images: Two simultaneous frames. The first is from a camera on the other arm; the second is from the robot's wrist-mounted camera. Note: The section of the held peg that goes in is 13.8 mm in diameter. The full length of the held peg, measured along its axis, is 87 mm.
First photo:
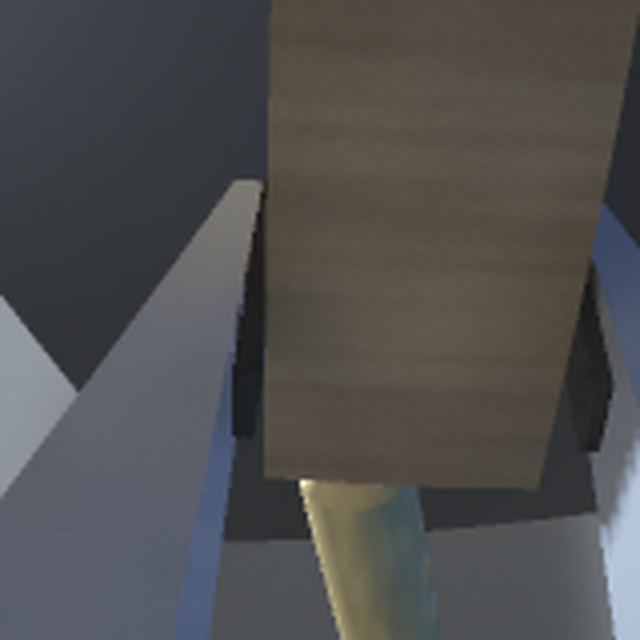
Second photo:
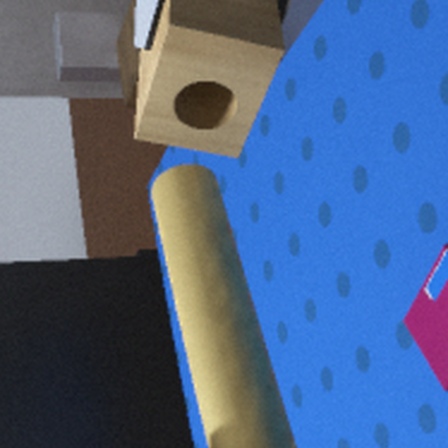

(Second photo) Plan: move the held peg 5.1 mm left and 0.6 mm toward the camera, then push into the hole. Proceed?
Not yet. That move goes the wrong way. Tilt the held peg's rear end 10 degrees left, pivoting on its leading end. Shift the held peg 5.1 mm right and 0.6 mm toward the camera. Then push it straight in.
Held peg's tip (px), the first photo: [352, 456]
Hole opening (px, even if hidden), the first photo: [407, 342]
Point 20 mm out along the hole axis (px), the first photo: [394, 456]
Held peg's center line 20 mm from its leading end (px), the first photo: [373, 551]
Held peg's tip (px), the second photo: [182, 180]
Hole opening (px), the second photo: [205, 105]
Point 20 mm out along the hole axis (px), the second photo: [207, 167]
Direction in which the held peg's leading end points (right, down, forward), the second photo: [-0.24, -0.73, 0.64]
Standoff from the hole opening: 23.1 mm
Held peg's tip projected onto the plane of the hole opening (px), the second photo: [182, 108]
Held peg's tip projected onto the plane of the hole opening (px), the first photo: [363, 326]

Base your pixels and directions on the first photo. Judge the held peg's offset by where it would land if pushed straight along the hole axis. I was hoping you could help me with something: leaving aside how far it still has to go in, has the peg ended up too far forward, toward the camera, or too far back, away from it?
back
